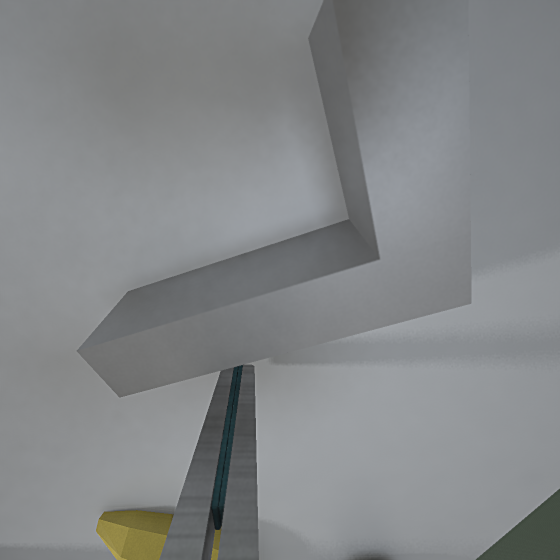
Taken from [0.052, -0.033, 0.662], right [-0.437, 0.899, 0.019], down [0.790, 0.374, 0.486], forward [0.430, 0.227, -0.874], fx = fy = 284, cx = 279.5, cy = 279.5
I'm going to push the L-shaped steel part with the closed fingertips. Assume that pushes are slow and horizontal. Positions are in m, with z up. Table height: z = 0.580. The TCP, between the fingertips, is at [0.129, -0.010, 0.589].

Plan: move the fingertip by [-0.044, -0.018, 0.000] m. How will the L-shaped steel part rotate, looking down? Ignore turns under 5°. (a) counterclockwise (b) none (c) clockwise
c

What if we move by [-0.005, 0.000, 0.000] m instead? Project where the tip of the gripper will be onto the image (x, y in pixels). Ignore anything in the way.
[245, 364]
